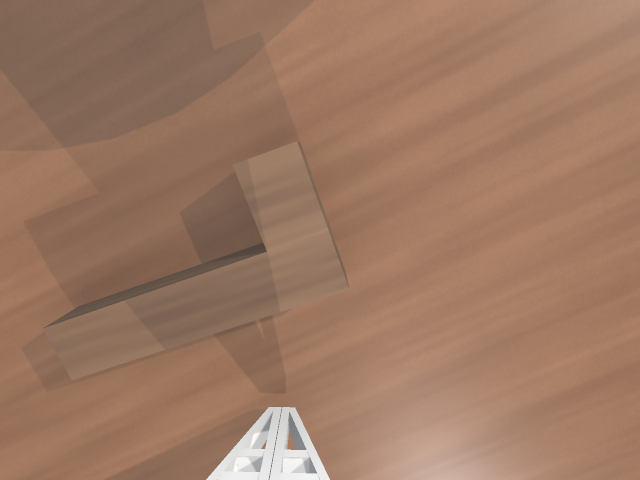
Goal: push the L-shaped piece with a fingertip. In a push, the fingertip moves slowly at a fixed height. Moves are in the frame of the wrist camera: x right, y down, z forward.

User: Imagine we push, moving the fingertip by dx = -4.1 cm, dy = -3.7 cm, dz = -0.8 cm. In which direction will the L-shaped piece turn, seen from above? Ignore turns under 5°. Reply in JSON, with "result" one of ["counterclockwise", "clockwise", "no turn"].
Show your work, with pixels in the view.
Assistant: The push goes from (282, 415) to (121, 291).
In the view, it goes mostly left.
The center of mass is at (219, 277). Projected to the push's height, it's at (222, 273).
The push's line passes below the center of mass.
Pushing left, below the center of mass, turns it clockwise.
Answer: {"result": "clockwise"}

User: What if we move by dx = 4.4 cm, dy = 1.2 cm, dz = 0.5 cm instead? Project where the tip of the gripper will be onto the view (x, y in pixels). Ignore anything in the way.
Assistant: (430, 446)

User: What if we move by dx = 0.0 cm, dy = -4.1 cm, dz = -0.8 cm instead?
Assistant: (279, 272)
